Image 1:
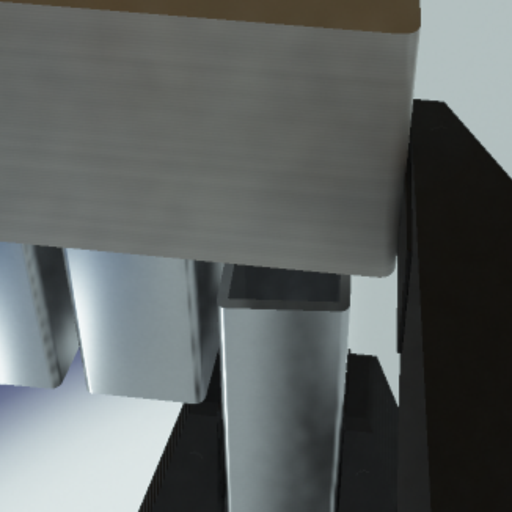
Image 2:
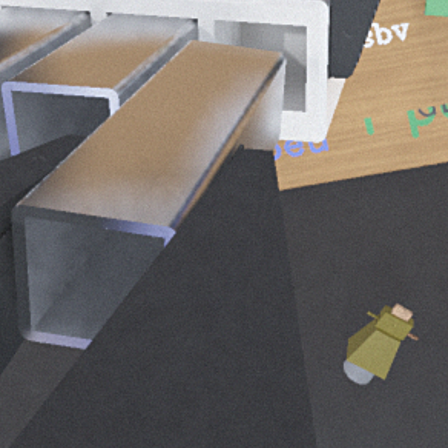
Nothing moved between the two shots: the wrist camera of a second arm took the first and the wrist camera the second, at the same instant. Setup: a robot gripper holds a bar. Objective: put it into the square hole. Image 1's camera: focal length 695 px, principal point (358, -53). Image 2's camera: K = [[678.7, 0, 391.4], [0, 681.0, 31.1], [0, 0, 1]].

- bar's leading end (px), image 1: (288, 254)
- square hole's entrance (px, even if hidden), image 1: (301, 189)
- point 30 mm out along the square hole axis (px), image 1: (298, 323)
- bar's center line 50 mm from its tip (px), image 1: (286, 442)
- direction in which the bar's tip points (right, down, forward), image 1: [0.05, -0.91, -0.42]
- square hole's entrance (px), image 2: (260, 66)
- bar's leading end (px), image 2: (234, 92)
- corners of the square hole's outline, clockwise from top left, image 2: (213, 19), (306, 25), (306, 112), (217, 105)
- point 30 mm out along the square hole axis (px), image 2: (219, 127)
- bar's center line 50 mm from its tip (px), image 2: (125, 244)
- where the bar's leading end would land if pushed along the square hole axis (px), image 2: (252, 66)
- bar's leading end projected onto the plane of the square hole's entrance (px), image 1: (289, 187)

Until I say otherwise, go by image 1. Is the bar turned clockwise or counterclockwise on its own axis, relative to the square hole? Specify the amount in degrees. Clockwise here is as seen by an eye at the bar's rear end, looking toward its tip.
clockwise, 4°

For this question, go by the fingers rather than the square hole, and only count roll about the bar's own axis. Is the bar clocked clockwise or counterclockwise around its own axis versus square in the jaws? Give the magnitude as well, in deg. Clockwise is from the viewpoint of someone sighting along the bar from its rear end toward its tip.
clockwise, 4°
